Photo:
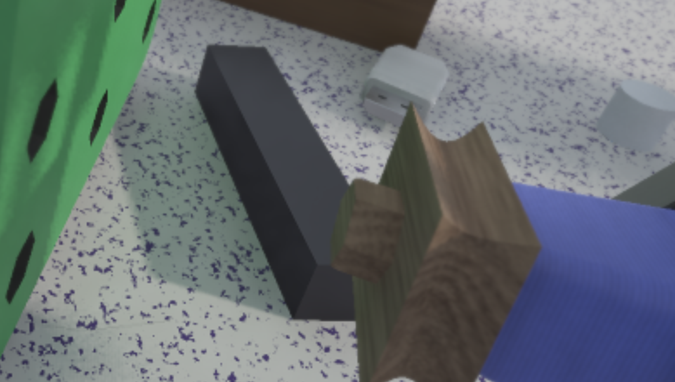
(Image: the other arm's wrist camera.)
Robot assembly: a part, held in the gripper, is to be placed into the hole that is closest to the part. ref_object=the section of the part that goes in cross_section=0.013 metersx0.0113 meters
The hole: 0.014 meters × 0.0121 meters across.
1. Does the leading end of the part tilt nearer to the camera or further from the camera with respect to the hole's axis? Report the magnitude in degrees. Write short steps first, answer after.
If it were straight, the part would be seen about 99° from end-on
It's seen about 99° from end-on
Its rear end leans 99 - 99 = 0°
Answer: 0°
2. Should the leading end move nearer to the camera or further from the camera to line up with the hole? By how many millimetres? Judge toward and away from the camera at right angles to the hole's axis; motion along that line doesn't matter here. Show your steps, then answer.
Leading end at [342, 221], hole at [43, 120]
Gap along the axis ≈ 43.9 mm
Pushed straight in, it lands at [48, 120]
Its miss has a component of 4.5 px further from the camera
Scale that way ≈ 1.29 px/mm
Offset = 4.5 / 1.29 = 3.5 mm
Answer: Nearer, 3.5 mm
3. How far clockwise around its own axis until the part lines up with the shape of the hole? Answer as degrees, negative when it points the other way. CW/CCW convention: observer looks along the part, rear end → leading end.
-12
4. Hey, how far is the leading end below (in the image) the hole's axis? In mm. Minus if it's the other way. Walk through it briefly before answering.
Leading end at [342, 221], hole at [43, 120]
Gap along the axis ≈ 43.9 mm
Pushed straight in, it lands at [48, 120]
Its miss has a component of 2.0 px toward the top of the picture
Scale that way ≈ 6.52 px/mm
Offset = 2.0 / 6.52 = 0.3 mm
Answer: -0.3
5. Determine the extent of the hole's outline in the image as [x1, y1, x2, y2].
[26, 79, 58, 162]
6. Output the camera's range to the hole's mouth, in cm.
12.0 cm
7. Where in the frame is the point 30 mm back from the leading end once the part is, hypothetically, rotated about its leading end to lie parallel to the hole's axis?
[589, 306]
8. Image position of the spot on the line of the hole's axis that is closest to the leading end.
[346, 225]
